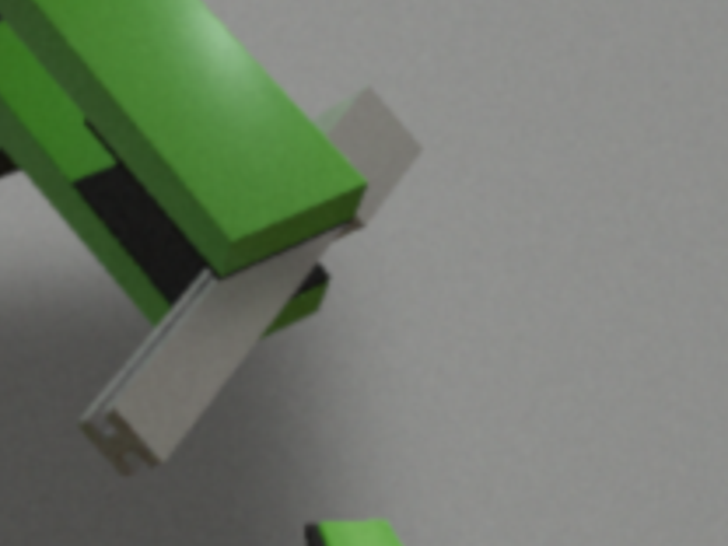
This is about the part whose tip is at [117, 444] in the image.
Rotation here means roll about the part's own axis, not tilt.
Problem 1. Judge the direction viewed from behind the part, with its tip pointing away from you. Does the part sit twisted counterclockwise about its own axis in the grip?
yes
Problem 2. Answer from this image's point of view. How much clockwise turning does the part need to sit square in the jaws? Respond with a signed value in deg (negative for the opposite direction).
-29
